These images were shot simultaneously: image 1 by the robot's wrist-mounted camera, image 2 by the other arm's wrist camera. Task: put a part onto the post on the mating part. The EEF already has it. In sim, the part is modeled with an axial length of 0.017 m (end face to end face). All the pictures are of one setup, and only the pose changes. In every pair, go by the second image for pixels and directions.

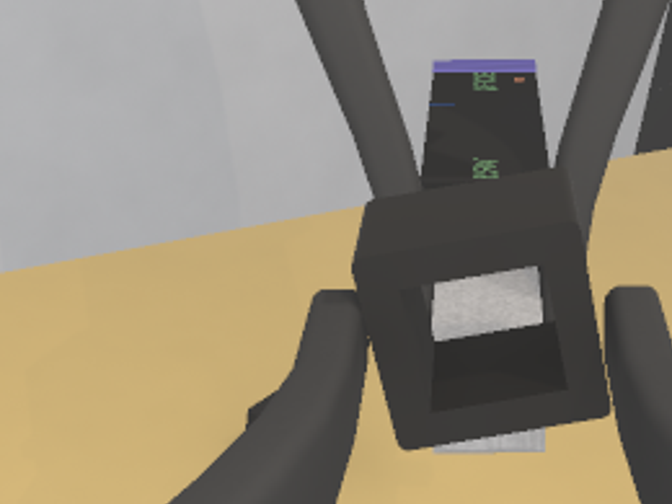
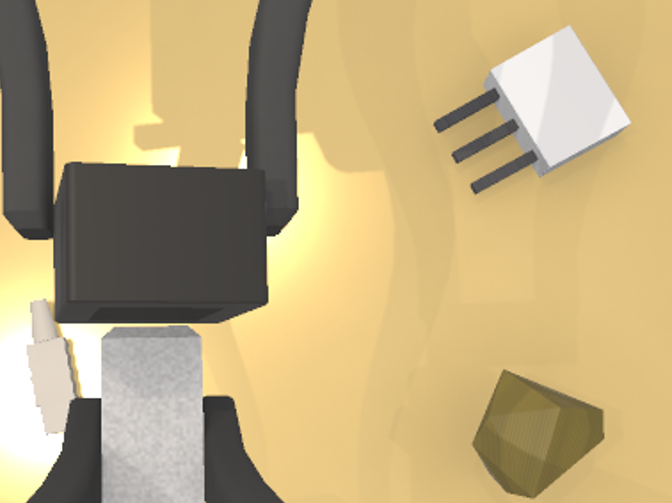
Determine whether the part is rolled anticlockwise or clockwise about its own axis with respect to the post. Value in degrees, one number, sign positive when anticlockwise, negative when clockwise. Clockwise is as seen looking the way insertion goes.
10
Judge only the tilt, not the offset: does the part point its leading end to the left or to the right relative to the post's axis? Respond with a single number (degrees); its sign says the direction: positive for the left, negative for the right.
0
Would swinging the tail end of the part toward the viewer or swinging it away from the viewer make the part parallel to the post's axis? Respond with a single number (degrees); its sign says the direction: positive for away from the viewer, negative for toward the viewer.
0
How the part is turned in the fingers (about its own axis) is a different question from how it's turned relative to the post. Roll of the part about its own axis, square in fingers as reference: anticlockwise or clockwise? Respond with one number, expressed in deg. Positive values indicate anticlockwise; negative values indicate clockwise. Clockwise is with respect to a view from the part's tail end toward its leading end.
10
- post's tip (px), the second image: (151, 329)
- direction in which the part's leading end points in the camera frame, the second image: [0.01, 1.00, -0.05]
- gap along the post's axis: 0.01 cm

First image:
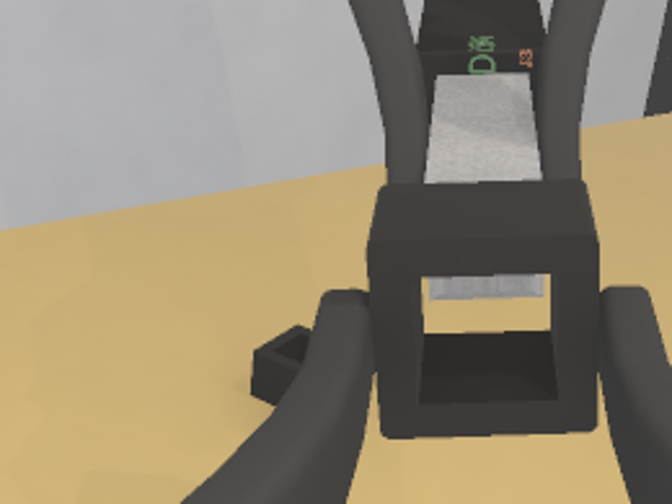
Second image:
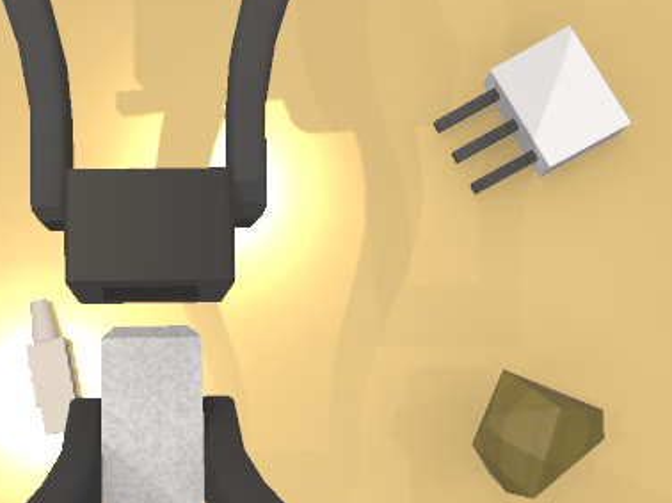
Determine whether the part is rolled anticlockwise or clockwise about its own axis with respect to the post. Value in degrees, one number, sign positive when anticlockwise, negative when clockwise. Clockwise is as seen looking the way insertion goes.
0
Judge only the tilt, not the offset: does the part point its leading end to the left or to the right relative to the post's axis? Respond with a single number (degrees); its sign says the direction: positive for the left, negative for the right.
0
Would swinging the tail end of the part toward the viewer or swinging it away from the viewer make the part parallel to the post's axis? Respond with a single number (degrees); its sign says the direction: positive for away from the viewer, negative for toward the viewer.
0
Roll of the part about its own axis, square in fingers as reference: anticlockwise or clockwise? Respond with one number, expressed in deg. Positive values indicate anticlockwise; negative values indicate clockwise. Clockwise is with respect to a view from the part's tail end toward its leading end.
1
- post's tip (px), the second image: (151, 329)
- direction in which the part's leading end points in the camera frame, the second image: [0.01, 1.00, -0.05]
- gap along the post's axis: 0.58 cm
